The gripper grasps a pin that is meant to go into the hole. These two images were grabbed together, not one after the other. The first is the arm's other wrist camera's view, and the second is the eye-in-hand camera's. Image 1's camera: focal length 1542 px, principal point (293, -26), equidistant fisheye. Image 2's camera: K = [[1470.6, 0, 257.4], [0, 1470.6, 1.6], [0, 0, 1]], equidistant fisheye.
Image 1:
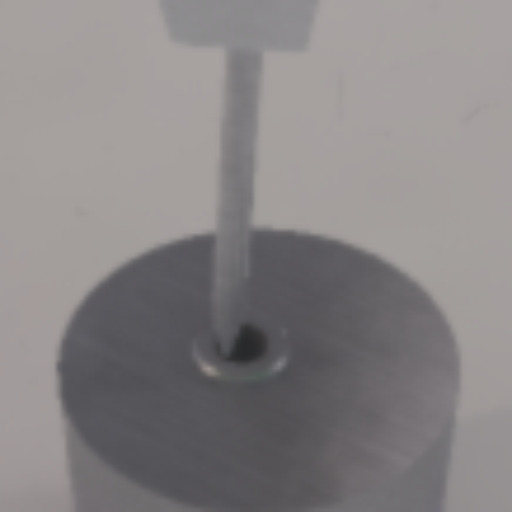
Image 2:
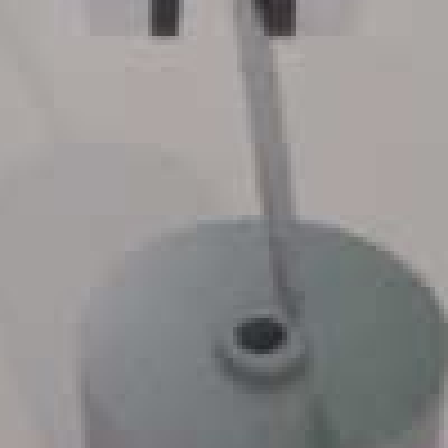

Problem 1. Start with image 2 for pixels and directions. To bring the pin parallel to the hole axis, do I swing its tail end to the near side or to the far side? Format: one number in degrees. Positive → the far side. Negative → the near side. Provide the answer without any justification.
-2
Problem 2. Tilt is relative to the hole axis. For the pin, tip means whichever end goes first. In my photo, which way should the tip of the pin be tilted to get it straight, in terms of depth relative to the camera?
Away from the camera
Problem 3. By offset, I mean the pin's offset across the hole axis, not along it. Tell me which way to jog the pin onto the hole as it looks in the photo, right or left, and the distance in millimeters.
Left, 3.5 millimeters
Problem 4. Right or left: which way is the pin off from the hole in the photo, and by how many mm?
Right, 3.5 mm
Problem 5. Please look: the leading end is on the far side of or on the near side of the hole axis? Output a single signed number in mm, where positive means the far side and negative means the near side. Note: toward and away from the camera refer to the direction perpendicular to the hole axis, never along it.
-0.8
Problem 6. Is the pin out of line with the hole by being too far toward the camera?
Yes
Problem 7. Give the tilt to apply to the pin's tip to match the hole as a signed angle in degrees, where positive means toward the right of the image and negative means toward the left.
-8°
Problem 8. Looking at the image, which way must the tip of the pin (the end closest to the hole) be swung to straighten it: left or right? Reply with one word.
left
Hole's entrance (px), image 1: (241, 343)
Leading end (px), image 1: (225, 355)
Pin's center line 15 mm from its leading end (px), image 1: (233, 221)
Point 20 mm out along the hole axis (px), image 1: (240, 180)
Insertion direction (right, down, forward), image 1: [-0.02, 0.86, 0.52]
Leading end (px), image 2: (296, 329)
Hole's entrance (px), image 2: (261, 335)
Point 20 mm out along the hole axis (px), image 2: (265, 179)
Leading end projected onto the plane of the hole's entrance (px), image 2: (296, 341)
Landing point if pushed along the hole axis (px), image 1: (225, 368)
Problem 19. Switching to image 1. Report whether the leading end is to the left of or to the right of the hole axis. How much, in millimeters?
1.5 mm left
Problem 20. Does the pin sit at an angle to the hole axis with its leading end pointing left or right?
Left
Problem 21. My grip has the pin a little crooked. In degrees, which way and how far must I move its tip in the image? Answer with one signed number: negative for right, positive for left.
-3°
